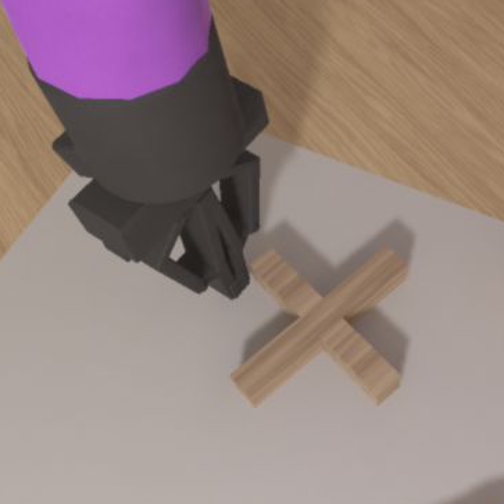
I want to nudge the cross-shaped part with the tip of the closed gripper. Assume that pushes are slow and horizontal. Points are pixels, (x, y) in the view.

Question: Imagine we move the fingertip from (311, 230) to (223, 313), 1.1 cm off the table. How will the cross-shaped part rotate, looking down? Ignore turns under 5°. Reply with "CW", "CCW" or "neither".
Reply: CCW
